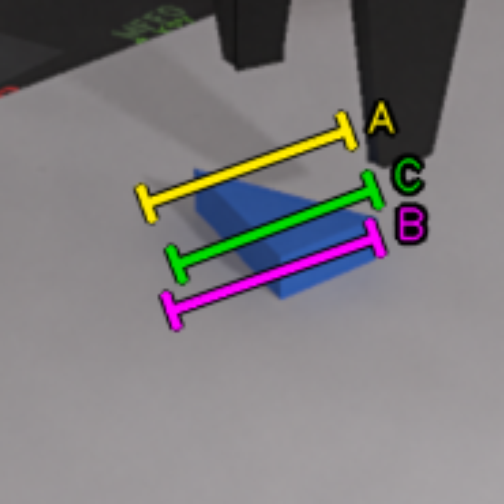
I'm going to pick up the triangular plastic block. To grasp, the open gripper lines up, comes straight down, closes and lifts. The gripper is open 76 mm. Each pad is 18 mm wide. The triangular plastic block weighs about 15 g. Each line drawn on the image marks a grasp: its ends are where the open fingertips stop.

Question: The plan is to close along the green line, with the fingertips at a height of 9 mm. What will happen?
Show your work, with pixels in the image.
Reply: Open fingertips: [176, 264] and [372, 190]
Way in: clear.
The fingers overlap it by 5 mm from their tips.
Width at the pads: 29 mm
Once gripped, the pads press on it about 15° from head-on.
Weight: about 15 g
Center of mass: [282, 234], 1 mm horizontally from the middle of where it's gripped
The pads can hold that.
Answer: It's held firmly, and lifts cleanly.
